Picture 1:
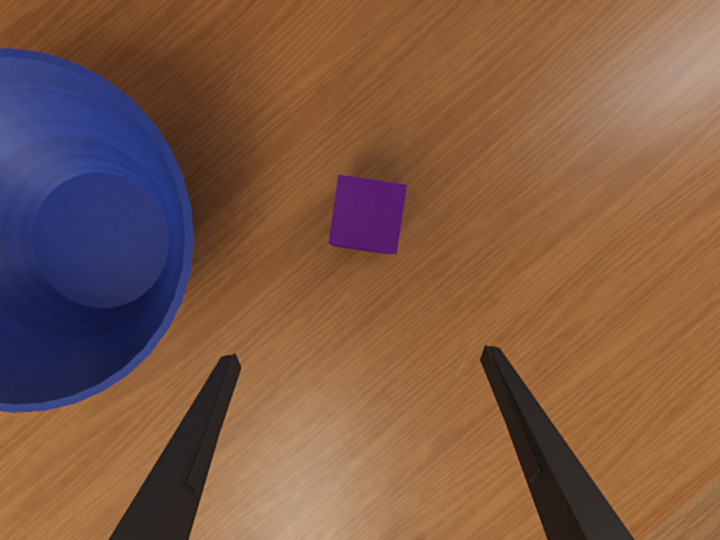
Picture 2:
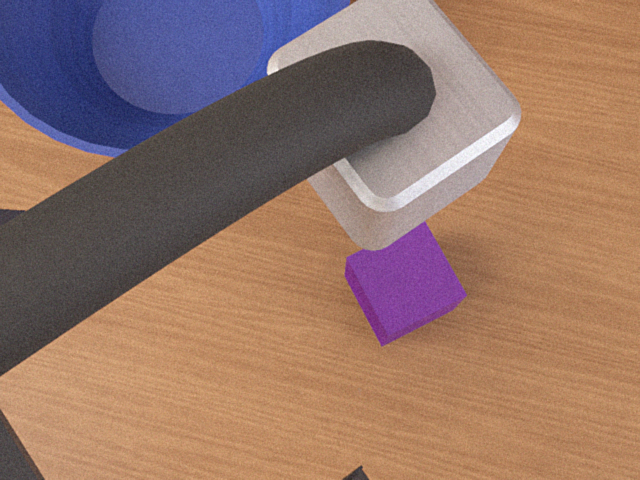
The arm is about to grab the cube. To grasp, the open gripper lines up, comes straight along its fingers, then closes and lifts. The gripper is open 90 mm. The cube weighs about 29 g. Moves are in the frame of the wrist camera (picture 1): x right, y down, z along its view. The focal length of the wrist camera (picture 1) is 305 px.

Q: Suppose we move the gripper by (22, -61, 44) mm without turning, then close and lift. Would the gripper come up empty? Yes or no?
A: No

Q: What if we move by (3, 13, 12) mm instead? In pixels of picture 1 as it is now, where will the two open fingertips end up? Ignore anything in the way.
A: (259, 381) and (478, 374)

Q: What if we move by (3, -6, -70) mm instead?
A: (63, 468) and (702, 446)

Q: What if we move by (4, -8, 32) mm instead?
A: (274, 324) and (462, 317)
